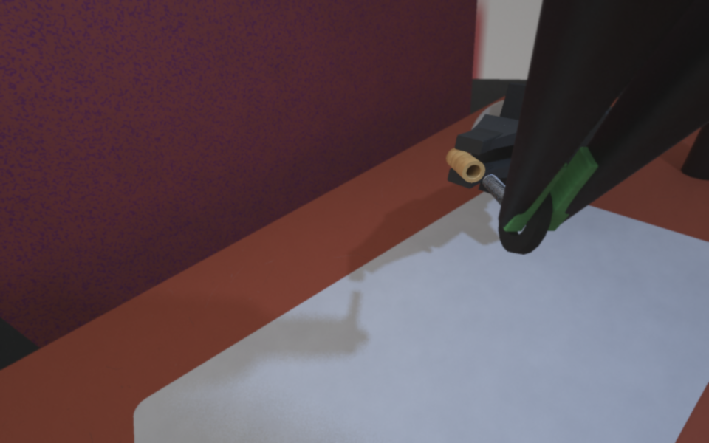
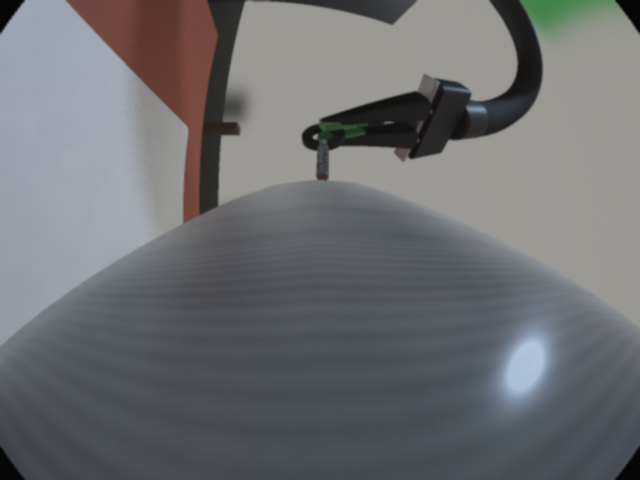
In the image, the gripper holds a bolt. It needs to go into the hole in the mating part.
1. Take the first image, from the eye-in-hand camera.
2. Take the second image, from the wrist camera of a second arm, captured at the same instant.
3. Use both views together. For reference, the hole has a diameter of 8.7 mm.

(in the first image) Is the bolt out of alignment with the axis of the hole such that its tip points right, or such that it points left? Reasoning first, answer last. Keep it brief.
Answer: Tip at [489, 180]
50 mm back along its center line: [527, 221]
If it were straight, that would be at [539, 220]
The difference has a component of 12.0 px left
At about 2.37 px/mm, that's 12.0 / 2.37 = 5.1 mm
Its back end leans asin(5.1 / 50) = 6° that way, so its tip points right
So: Right
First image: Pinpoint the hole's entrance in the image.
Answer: [473, 171]
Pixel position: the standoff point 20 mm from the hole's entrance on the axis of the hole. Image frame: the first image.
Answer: [486, 182]
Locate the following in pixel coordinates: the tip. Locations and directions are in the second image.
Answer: [322, 177]
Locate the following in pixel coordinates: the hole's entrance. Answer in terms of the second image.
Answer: [319, 205]
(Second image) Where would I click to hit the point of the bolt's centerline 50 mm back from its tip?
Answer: [323, 132]
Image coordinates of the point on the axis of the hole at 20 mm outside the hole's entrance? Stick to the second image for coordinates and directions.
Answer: [320, 178]
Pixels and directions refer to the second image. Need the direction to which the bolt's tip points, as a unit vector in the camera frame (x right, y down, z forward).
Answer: [-0.02, 0.85, -0.52]
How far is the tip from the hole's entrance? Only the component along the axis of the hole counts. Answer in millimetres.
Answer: 19.8 mm
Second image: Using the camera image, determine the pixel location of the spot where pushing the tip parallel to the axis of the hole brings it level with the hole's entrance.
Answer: [321, 204]
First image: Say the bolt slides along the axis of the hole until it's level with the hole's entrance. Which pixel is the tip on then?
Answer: [476, 170]
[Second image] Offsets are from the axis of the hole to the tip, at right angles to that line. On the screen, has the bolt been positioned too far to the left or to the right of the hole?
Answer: It has been positioned too far to the right.
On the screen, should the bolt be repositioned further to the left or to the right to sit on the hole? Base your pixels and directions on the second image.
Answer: It should be repositioned further to the left.
